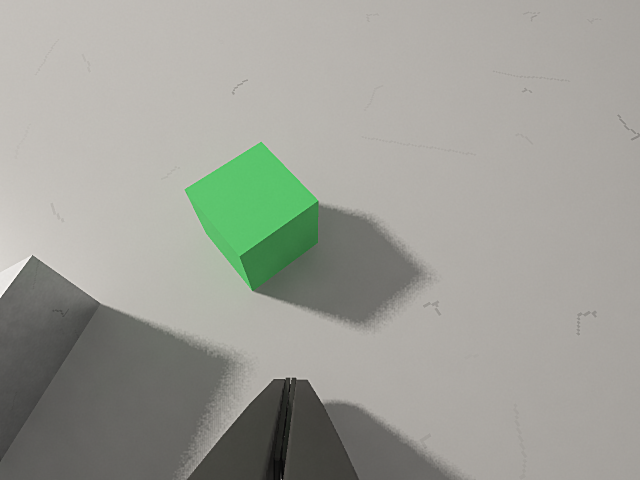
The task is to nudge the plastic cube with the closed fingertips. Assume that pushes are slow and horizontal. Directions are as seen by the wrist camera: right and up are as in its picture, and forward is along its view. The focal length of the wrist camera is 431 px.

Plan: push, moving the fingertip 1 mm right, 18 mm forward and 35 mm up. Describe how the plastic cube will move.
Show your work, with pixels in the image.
The push goes from (291, 389) to (300, 236).
In the image, it goes mostly up.
The center of mass is at (256, 218). Projected to the push's height, it's at (258, 227).
The push's line passes right of the center of mass.
Pushing up, right of the center of mass, turns it counterclockwise.
Answer: It slides, and turns counterclockwise by about 20° (seen from above).
